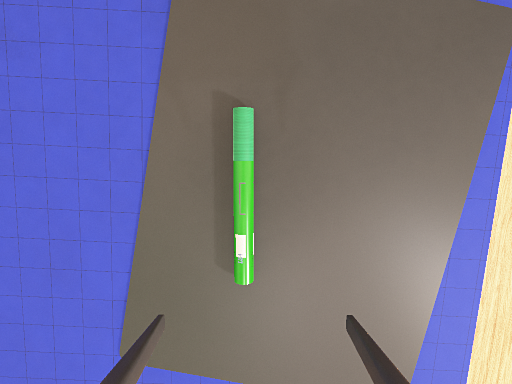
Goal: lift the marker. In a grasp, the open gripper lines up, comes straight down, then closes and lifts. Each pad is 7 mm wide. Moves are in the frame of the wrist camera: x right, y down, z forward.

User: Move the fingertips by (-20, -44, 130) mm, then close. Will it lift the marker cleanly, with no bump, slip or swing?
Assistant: Yes

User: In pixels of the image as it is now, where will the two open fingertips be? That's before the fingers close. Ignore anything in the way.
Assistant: (190, 197) and (272, 197)

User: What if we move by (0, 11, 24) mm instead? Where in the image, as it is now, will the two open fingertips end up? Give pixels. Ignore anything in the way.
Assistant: (181, 322) and (329, 322)

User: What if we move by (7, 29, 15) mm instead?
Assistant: (192, 375) and (352, 375)

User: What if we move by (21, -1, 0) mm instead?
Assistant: (219, 319) and (401, 320)

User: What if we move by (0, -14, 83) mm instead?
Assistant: (204, 243) and (306, 244)

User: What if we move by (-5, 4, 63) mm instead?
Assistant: (189, 280) and (304, 280)

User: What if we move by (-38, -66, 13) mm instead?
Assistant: (83, 150) and (245, 150)

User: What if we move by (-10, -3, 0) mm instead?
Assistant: (137, 312) and (318, 313)
